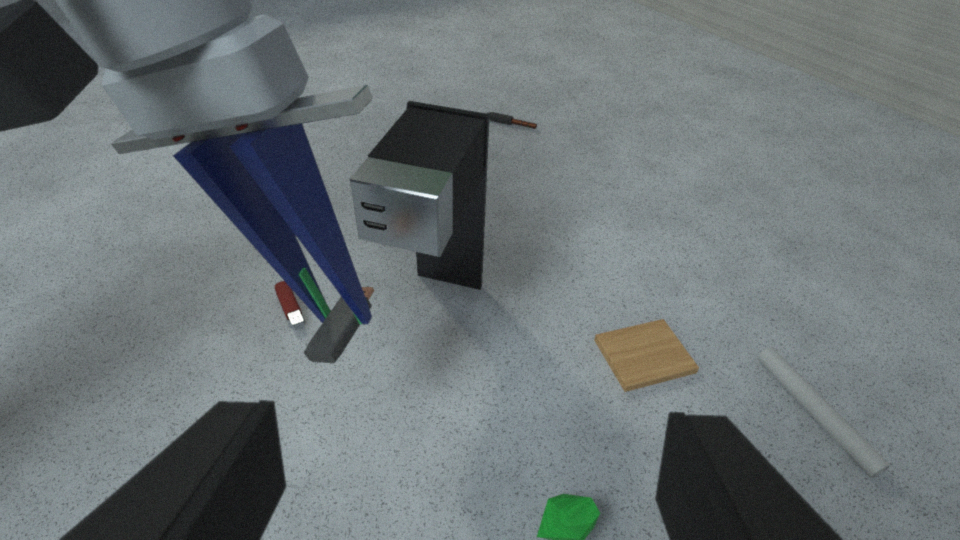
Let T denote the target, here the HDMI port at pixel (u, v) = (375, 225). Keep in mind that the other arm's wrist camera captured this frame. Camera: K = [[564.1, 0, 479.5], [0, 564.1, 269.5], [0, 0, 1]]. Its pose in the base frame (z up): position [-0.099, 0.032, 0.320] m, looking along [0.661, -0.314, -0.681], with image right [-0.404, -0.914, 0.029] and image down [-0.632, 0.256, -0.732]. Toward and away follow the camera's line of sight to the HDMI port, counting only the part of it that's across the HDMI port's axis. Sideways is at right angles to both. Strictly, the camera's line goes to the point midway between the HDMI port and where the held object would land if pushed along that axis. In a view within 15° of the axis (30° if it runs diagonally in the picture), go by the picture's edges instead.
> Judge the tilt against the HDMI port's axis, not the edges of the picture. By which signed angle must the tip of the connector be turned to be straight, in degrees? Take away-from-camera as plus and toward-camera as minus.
+2°

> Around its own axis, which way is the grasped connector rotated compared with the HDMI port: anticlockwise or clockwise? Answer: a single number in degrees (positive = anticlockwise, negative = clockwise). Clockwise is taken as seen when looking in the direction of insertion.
19

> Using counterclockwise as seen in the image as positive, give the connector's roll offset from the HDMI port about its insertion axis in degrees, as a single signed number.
19

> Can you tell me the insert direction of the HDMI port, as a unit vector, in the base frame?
[0.76, -0.65, 0.00]

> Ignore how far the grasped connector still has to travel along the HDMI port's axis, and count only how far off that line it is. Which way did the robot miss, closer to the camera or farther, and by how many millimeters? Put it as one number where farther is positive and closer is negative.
+19.7 mm

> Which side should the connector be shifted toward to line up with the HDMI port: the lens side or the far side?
the lens side

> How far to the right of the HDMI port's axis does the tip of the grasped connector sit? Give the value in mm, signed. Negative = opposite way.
14.3

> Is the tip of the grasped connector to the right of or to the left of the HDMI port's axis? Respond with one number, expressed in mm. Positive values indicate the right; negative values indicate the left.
14.3

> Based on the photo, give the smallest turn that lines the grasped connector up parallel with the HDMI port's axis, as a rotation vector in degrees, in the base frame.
[1, 1, 2]

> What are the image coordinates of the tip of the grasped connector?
[364, 289]

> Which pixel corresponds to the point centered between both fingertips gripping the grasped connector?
[347, 321]

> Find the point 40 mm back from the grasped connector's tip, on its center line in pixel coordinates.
[328, 343]

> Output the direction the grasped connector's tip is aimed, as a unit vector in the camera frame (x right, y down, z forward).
[0.31, -0.66, 0.68]

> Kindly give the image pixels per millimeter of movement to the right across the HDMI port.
1.8

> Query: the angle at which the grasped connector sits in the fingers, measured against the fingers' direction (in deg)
91 degrees

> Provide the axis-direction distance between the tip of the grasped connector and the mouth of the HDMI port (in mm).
27.0 mm

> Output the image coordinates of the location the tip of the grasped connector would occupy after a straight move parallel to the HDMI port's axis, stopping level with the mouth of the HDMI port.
[383, 258]

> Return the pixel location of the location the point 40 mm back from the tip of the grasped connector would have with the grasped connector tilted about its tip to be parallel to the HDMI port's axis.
[330, 342]
